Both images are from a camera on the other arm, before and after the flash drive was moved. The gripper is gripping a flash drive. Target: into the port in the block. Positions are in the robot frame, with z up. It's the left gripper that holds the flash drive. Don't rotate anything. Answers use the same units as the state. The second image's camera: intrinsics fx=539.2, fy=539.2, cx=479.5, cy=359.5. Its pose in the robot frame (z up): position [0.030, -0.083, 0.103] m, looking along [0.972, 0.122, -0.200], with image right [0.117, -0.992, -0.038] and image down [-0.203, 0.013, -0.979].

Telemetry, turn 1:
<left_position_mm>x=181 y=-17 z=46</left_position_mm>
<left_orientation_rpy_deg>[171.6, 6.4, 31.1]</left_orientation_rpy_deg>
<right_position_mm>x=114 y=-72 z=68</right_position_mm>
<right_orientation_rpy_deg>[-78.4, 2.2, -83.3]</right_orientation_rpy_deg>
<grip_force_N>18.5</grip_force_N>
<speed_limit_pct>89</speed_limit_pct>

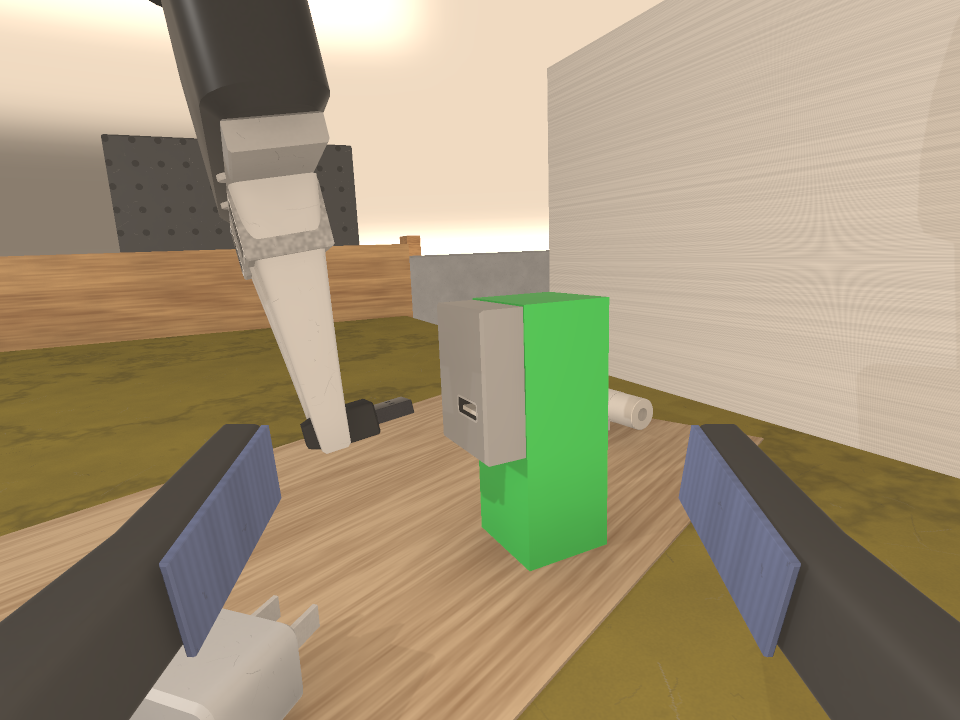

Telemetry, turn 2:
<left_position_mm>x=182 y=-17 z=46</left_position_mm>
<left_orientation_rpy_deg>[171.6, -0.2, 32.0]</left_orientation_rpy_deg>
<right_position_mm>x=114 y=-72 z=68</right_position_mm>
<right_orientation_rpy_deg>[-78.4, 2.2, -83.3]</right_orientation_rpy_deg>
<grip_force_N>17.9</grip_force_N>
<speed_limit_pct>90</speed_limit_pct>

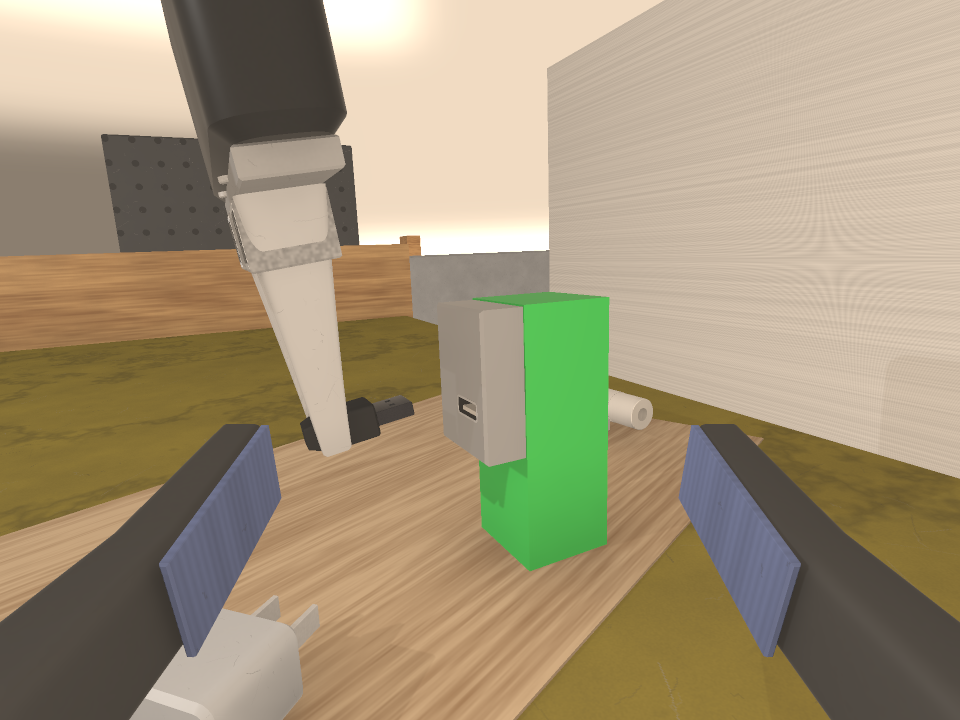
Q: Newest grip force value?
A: 17.9 N

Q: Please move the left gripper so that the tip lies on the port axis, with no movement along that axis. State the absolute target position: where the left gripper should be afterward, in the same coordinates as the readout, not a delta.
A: x=169 y=-26 z=46
